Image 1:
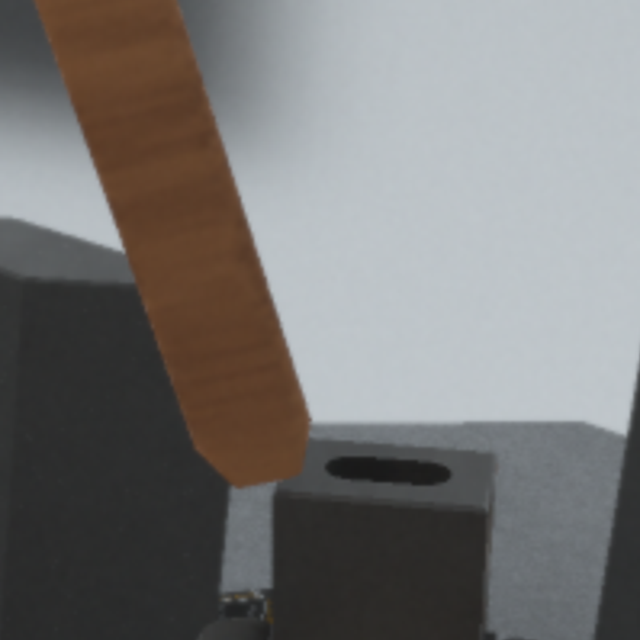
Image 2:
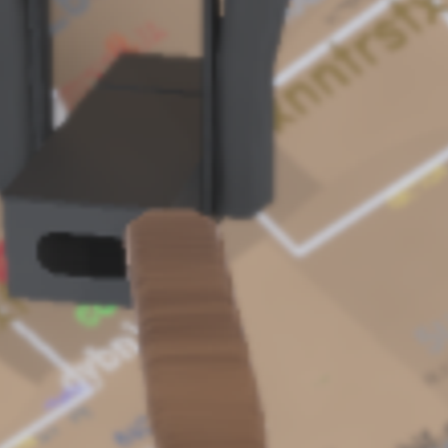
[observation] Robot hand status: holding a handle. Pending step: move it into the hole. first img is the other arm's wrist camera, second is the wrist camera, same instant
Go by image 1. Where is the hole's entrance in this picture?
[388, 470]
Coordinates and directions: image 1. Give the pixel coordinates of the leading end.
[268, 477]
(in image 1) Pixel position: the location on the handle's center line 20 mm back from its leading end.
[188, 242]
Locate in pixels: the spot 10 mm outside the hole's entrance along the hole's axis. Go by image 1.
[391, 359]
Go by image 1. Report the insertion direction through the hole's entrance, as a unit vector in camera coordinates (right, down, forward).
[-0.07, 0.89, 0.45]
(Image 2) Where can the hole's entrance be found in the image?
[86, 256]
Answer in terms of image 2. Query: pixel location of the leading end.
[169, 219]
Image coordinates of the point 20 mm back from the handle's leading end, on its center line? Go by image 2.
[185, 302]
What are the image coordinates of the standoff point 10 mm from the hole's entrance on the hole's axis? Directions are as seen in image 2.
[60, 295]
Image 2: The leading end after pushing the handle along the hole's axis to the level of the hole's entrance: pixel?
[171, 216]
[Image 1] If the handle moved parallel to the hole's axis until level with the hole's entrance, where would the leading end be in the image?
[268, 488]
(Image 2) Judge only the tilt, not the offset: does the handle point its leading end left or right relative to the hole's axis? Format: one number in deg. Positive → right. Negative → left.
-17
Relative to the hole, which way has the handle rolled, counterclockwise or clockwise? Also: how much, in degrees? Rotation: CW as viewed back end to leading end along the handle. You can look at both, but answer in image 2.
0°
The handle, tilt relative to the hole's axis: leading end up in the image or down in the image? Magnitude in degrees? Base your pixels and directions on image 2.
2° up
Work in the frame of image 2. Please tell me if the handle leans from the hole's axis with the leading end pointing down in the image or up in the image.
Up
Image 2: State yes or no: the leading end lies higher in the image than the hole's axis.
Yes
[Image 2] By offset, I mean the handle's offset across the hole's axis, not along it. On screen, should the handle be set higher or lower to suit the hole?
lower
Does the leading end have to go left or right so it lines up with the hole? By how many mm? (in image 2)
9.6 mm left
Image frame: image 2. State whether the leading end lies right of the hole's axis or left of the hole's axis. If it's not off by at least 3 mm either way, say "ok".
Right
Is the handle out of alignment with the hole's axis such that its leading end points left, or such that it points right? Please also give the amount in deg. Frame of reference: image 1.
17° right
